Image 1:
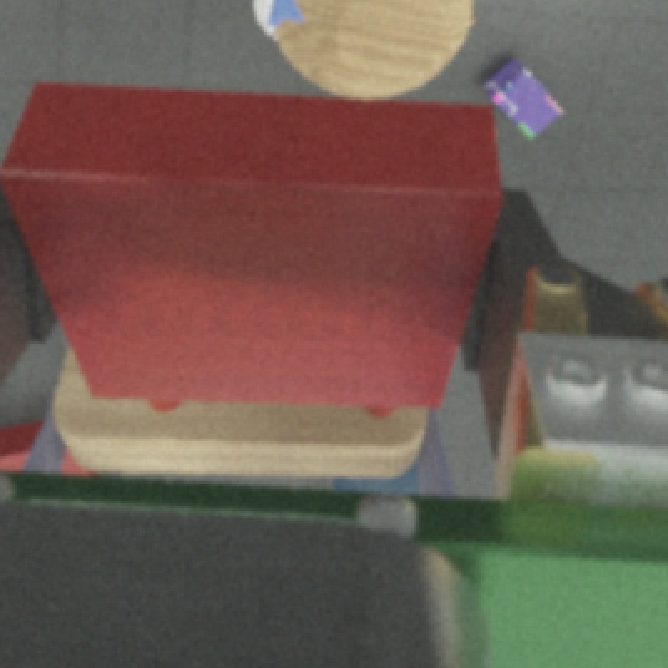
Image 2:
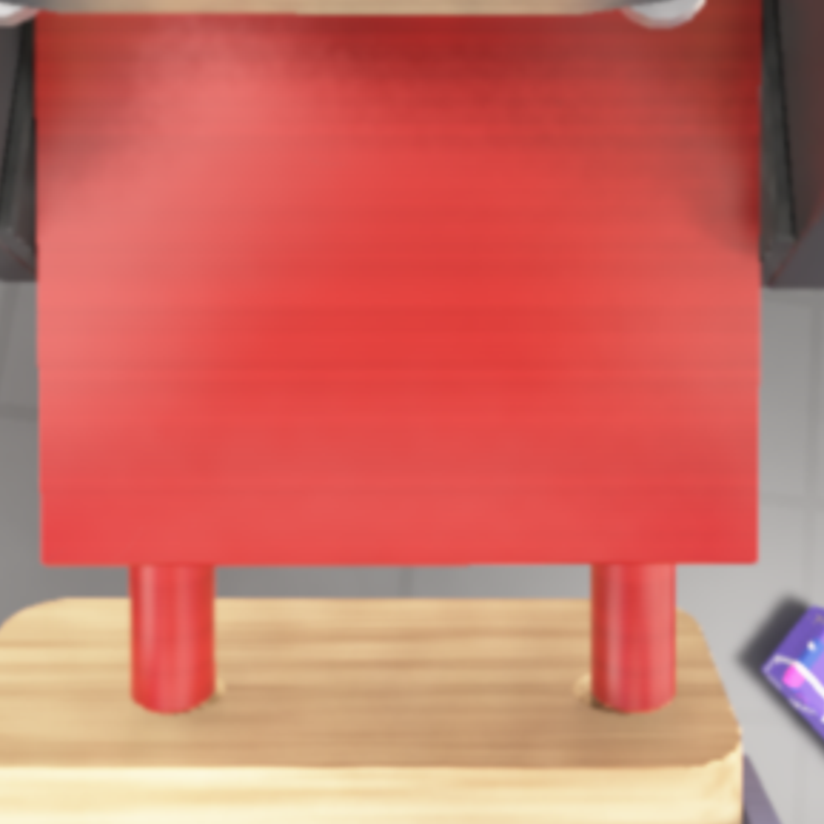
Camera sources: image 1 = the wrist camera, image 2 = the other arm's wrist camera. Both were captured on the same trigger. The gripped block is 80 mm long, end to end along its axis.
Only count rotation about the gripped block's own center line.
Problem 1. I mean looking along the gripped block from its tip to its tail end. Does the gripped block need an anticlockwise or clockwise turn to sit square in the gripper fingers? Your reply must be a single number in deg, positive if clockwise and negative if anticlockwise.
-2

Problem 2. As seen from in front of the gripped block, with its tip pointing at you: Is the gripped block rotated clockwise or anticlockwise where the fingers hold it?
clockwise

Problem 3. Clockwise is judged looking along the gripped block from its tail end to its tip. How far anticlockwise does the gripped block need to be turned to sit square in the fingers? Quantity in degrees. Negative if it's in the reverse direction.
-2

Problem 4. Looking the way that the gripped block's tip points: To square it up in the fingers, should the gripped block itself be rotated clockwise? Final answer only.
yes
